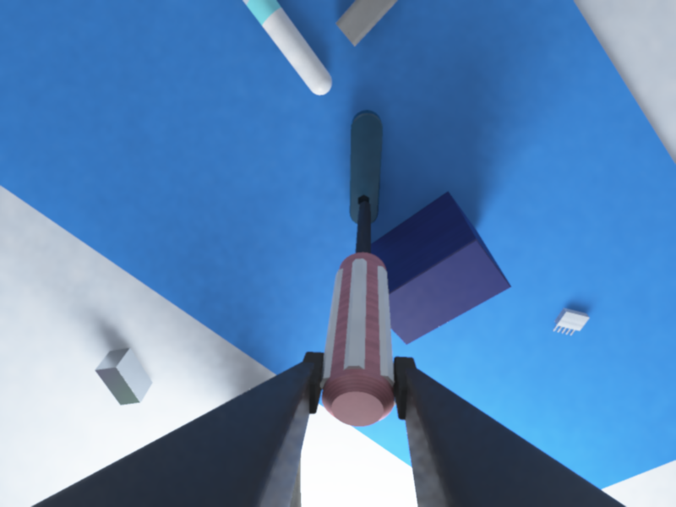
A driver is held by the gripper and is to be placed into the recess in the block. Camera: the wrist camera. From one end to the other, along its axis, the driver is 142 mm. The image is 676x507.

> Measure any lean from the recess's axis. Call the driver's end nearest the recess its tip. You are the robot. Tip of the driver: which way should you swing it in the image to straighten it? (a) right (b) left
b

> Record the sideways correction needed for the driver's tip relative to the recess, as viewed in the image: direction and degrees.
Left, 2°

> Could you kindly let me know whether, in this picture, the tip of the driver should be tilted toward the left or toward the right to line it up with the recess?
The tip should be tilted toward the left.
